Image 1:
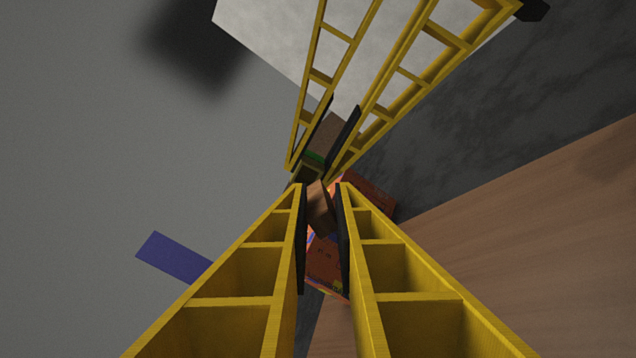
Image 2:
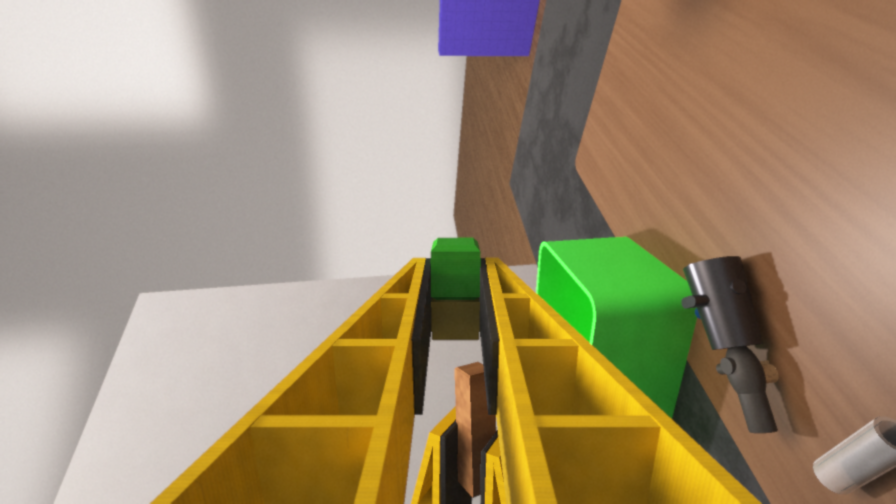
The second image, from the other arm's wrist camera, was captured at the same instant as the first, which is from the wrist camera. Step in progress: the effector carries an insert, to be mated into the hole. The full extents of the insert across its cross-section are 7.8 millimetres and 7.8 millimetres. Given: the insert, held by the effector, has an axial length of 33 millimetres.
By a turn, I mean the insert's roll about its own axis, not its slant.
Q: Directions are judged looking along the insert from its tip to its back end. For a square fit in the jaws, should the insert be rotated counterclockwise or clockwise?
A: counterclockwise
